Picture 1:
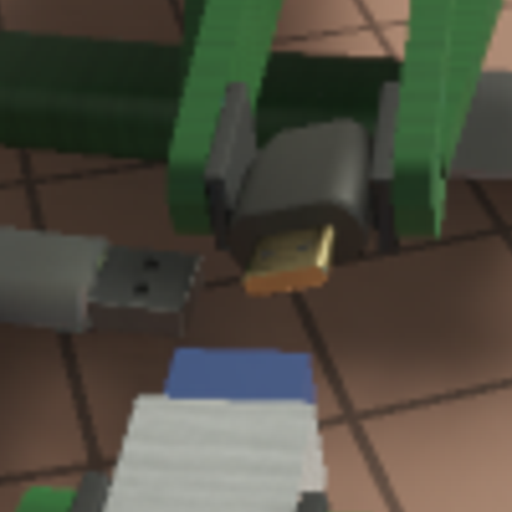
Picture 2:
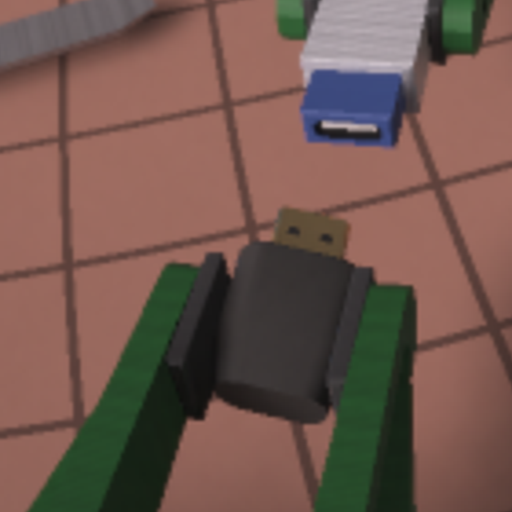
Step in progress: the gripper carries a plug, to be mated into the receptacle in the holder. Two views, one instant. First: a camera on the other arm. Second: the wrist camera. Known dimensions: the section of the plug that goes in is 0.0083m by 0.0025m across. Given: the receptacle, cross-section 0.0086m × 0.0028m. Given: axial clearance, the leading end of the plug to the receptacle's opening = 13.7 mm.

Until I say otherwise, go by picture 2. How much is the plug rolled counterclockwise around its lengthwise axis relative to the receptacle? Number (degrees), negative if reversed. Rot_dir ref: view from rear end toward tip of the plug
-13
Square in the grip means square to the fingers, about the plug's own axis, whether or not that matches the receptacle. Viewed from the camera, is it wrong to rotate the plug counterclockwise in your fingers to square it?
No
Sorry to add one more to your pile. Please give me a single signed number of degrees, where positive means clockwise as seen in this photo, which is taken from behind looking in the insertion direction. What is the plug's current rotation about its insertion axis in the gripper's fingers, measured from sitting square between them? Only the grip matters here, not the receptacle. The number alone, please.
13
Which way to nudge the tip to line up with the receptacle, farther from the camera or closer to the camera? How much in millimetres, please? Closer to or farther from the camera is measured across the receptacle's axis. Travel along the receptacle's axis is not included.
closer, 1.3 mm
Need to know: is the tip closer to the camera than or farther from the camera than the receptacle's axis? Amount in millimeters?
farther, 1.3 mm
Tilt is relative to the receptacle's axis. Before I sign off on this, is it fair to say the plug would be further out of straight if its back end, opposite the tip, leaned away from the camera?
Yes
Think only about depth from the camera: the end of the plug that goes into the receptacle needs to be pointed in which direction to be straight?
Away from the camera
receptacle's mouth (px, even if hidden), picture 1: (247, 371)
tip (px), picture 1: (284, 281)
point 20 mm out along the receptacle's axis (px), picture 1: (279, 231)
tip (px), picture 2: (315, 217)
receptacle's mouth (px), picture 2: (347, 131)
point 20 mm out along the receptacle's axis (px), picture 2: (313, 255)
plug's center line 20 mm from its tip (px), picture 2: (279, 366)
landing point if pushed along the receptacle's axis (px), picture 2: (338, 135)
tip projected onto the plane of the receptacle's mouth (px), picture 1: (263, 380)
